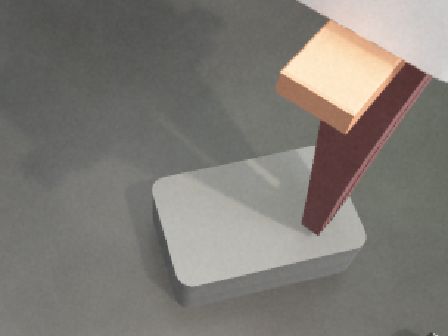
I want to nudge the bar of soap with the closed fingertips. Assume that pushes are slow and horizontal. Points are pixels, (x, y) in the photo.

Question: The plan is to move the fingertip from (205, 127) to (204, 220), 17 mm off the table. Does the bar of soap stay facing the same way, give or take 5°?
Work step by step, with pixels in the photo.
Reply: In the photo, it goes mostly down.
The center of mass is at (253, 225). Projected to the push's height, it's at (255, 219).
The push's line passes left of the center of mass.
Pushing down, left of the center of mass, turns it counterclockwise.
Answer: No
